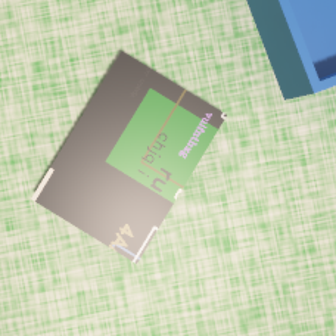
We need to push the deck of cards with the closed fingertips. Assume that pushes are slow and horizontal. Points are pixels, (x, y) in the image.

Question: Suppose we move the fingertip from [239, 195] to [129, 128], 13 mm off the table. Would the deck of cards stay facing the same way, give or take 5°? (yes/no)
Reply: no
